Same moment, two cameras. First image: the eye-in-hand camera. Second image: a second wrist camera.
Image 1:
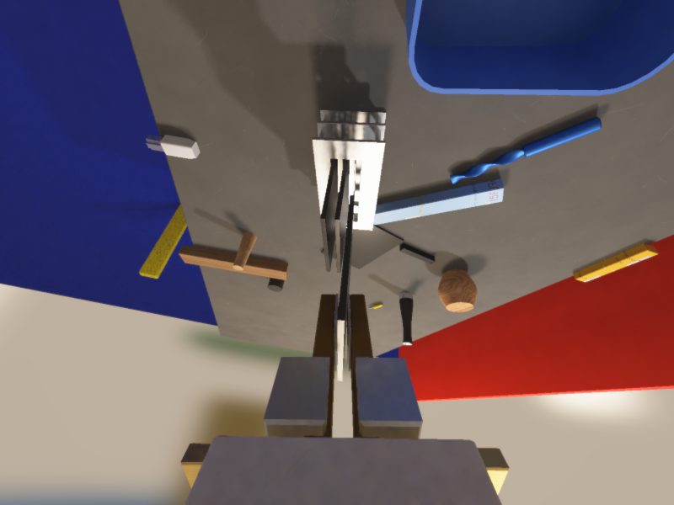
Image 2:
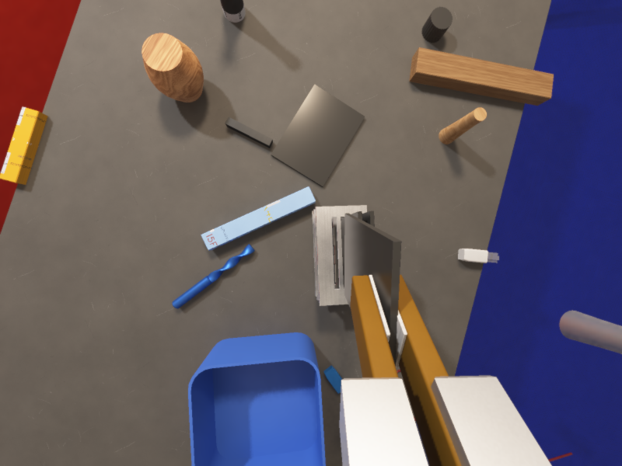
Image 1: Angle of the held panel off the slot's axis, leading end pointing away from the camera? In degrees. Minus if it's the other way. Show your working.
If it were straight, the held panel would be seen about 52° from end-on
It's seen about 40° from end-on
Its back end leans 52 - 40 = 12° closer to the camera, so its leading end points farther from the camera
=> 12
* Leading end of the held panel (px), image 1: x=350, y=233
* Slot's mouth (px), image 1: x=356, y=195
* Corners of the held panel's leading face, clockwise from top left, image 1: x=349, y=194, x=354, y=194, x=351, y=263, x=347, y=263
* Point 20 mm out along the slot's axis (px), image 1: x=354, y=212
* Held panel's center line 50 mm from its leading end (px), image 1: x=346, y=283
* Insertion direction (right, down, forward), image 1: [0.12, -0.83, 0.55]
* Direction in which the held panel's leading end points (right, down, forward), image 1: [0.09, -0.70, 0.71]
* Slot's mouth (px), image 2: x=335, y=253
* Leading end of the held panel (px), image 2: x=346, y=255
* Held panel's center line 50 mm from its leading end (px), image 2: x=362, y=278
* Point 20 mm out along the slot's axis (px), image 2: x=339, y=254
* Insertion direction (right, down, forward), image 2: [-0.08, 0.02, 1.00]
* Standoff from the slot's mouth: 41.9 mm
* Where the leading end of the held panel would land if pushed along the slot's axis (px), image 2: x=337, y=252
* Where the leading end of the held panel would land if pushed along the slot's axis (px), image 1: x=354, y=195
